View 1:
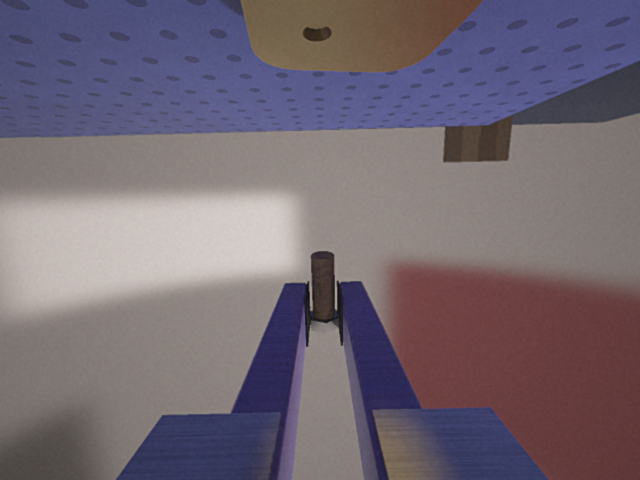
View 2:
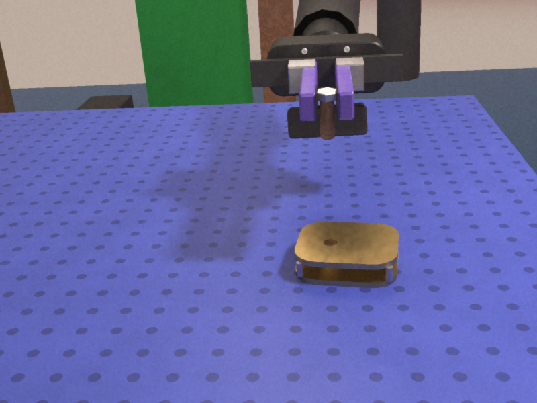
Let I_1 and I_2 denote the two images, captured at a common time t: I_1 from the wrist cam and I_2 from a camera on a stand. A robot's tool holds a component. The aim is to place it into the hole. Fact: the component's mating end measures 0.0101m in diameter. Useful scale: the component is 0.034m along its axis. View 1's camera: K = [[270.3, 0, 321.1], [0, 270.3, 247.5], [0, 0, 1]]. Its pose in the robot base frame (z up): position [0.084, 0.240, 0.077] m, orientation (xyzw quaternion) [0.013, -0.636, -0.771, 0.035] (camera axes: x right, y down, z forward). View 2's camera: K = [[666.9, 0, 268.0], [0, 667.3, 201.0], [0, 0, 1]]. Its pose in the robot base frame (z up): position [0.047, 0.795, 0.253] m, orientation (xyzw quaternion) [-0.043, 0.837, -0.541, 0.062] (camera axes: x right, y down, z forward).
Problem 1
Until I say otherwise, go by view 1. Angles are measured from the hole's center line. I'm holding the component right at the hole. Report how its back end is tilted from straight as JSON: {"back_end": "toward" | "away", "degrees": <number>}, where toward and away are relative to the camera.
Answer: {"back_end": "away", "degrees": 5.4}
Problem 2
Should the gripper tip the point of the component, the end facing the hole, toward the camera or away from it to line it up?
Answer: Away from it
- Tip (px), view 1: [322, 254]
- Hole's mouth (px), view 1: [317, 33]
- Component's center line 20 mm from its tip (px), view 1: [323, 297]
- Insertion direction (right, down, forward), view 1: [-0.02, -0.98, -0.19]
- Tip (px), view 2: [327, 137]
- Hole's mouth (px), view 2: [330, 242]
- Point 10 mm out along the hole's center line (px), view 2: [329, 230]
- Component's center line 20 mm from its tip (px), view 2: [327, 110]
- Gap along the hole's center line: 8.23 cm
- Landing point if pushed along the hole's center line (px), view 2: [330, 241]
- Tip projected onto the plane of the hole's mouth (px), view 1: [317, 32]
